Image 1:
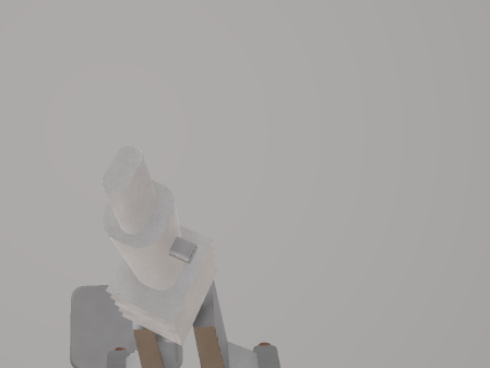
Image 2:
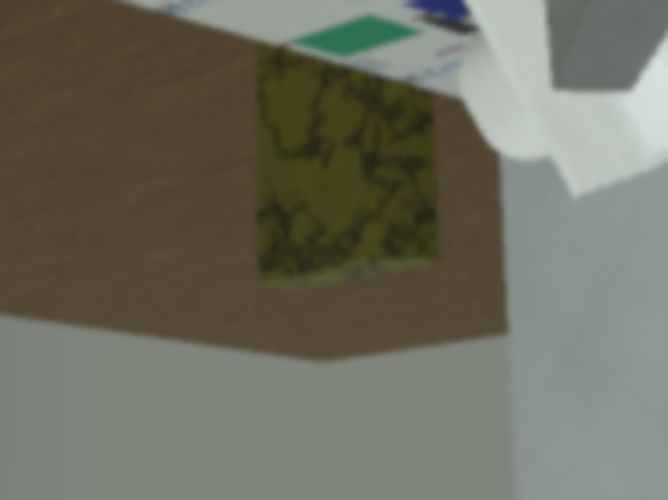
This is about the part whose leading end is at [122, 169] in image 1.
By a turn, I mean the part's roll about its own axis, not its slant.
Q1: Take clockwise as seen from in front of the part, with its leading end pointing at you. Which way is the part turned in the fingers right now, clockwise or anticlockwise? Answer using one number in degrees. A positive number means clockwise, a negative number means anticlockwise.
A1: 28
